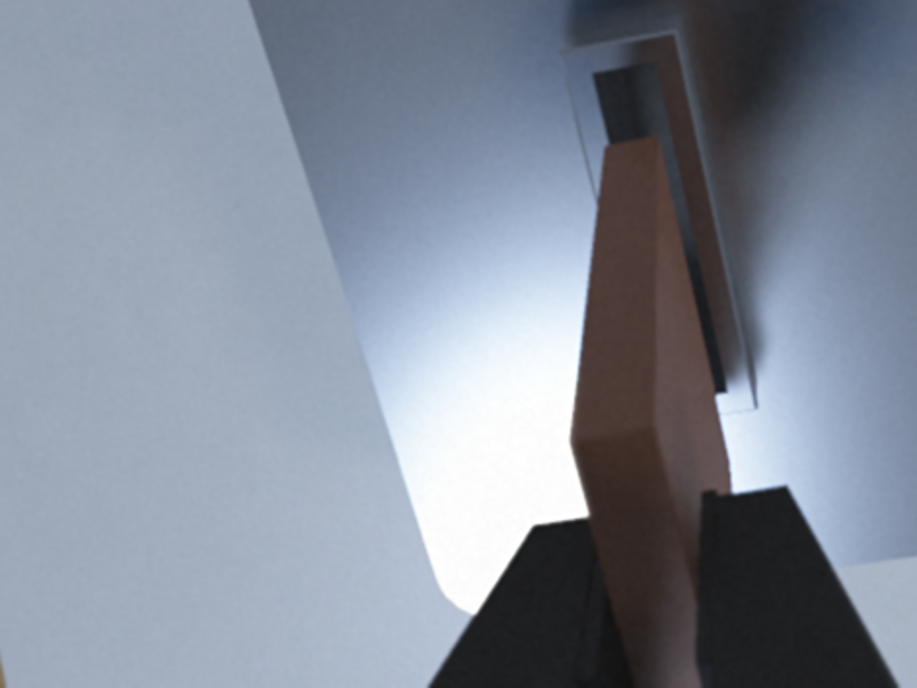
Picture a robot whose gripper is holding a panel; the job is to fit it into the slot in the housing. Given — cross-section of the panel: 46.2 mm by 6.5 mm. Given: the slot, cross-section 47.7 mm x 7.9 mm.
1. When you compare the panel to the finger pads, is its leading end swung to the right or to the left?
Left
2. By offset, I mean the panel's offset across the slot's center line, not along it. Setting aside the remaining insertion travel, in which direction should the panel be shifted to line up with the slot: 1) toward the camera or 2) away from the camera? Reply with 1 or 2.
1
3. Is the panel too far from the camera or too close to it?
Too far from the camera, by 6.0 mm.
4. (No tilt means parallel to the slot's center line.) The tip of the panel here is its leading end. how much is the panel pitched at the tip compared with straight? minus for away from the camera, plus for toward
-1.5°
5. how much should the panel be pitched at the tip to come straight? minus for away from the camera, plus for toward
+1.5°
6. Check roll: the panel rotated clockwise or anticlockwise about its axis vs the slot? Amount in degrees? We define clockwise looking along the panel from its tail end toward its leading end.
0.0°
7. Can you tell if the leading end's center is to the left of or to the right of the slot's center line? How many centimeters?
Right, 0.19 cm
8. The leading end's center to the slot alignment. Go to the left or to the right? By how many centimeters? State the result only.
Left, 0.19 cm
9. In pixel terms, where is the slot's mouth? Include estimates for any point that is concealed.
(663, 240)
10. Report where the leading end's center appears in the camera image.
(670, 310)
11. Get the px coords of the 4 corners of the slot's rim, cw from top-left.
(591, 73), (655, 61), (728, 393), (670, 402)
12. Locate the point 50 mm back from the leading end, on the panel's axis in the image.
(674, 596)
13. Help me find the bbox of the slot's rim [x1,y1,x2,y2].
[591, 61, 728, 402]
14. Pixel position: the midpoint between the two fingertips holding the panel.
(680, 579)
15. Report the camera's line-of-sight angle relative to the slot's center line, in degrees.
26.7°
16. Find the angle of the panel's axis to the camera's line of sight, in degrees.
28.5°
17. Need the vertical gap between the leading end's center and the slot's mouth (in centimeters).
0.69 cm
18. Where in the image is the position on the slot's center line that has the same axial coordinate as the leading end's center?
(660, 265)
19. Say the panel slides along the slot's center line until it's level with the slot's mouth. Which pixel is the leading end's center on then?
(673, 283)
